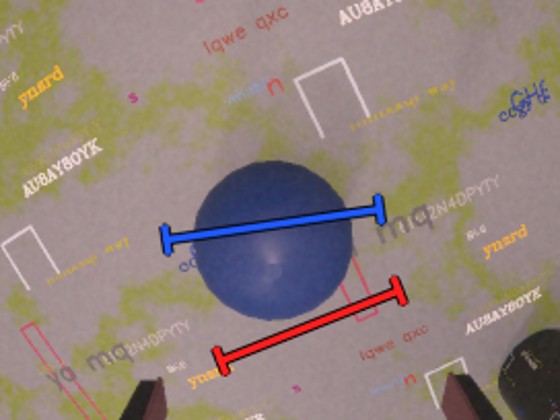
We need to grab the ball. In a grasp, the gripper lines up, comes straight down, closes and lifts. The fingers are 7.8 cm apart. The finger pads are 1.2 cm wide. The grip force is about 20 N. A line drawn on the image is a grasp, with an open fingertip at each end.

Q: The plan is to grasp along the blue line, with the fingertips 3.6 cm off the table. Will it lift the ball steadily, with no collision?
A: Yes.
